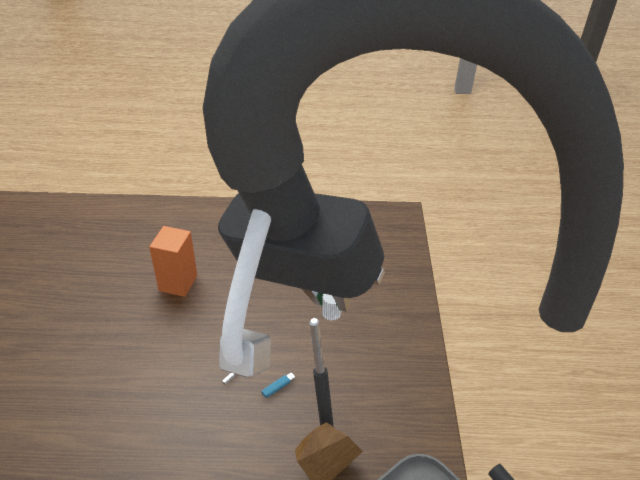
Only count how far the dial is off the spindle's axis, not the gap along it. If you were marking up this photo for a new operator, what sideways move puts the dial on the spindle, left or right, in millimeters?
Left, 16.1 mm

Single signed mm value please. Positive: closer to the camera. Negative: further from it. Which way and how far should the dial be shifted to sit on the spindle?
-4.2

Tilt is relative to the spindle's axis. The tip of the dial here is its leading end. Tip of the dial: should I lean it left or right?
Right.

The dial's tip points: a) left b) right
a

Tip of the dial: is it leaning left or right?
Left.
